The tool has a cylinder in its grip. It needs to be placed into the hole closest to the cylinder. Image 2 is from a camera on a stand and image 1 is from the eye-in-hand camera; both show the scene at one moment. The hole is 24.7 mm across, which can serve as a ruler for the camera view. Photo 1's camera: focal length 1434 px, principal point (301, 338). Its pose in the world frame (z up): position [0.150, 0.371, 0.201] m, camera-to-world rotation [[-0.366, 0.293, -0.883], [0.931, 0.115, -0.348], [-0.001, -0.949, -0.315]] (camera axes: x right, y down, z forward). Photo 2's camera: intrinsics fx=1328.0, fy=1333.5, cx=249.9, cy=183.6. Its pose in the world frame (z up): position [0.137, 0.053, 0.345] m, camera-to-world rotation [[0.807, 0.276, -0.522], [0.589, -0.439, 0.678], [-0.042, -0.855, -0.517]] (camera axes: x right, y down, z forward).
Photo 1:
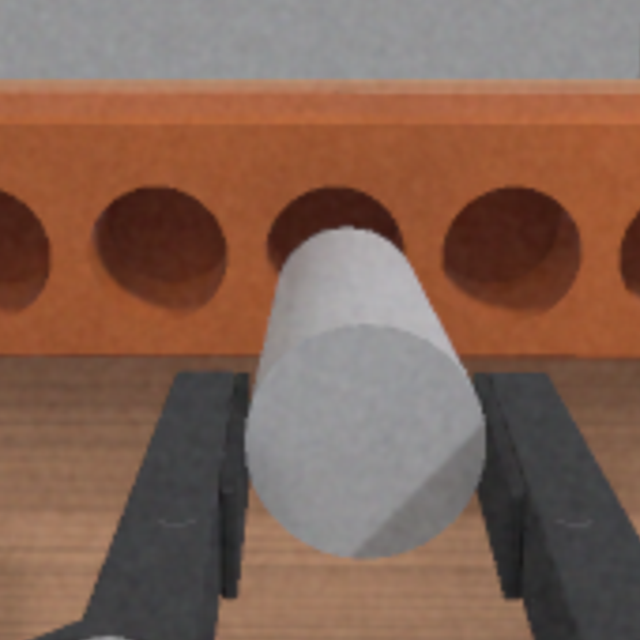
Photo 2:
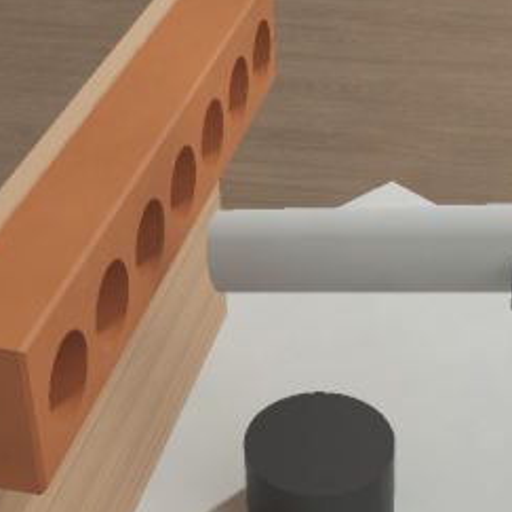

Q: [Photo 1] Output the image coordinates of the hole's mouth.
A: (334, 255)
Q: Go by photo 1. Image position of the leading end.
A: (346, 299)
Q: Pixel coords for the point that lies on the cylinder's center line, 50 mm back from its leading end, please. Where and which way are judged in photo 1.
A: (354, 354)
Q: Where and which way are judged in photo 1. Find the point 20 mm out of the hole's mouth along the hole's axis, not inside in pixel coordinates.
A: (336, 286)
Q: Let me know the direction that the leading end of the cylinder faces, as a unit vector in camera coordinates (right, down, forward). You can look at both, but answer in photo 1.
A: [0.01, -0.17, 0.99]
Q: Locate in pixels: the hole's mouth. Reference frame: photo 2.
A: (150, 240)
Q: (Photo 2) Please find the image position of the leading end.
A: (220, 251)
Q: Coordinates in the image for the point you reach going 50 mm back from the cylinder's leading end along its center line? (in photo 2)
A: (393, 249)
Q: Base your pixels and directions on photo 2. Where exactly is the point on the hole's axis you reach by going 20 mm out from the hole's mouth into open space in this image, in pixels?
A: (217, 248)
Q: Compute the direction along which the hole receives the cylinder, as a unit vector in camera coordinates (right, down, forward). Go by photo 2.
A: [-0.96, -0.10, 0.25]
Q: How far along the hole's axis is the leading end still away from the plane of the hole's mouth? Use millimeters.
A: 20.3 mm
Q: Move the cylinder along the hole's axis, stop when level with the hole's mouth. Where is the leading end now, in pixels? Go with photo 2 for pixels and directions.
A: (153, 243)
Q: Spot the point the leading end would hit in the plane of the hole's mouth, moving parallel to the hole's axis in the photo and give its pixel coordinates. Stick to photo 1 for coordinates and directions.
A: (344, 266)
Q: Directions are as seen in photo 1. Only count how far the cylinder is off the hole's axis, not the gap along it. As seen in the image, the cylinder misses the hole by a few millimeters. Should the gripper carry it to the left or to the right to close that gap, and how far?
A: To the left, 1.6 mm
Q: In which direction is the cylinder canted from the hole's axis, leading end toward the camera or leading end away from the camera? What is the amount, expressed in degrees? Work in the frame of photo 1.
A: away, 9°
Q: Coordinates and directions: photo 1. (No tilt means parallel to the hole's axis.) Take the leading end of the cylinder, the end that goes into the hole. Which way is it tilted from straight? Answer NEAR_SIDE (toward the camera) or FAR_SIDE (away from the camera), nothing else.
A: FAR_SIDE
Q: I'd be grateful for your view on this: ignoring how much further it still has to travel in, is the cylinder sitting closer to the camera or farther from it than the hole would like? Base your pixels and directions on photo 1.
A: farther
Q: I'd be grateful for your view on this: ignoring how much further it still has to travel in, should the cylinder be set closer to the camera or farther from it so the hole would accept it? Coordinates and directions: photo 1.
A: closer
